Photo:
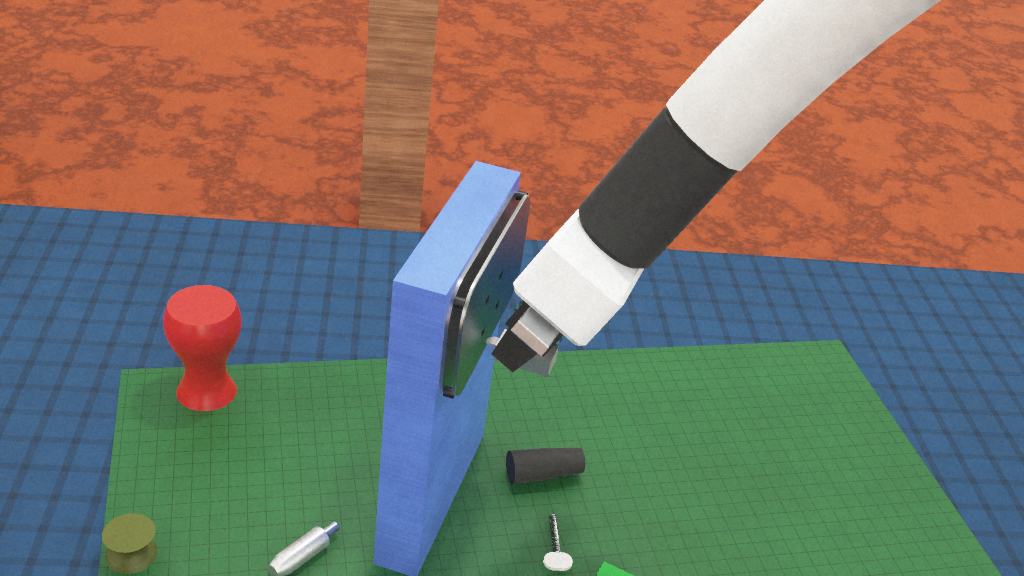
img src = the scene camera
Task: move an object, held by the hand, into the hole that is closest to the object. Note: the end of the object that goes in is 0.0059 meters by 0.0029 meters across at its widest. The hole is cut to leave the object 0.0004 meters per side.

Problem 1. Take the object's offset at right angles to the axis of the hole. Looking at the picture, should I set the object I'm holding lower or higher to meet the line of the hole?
higher
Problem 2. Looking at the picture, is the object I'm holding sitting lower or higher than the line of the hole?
lower
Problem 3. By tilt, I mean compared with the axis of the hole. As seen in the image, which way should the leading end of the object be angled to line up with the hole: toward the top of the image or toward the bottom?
bottom
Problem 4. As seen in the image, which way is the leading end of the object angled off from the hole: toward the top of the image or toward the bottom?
top
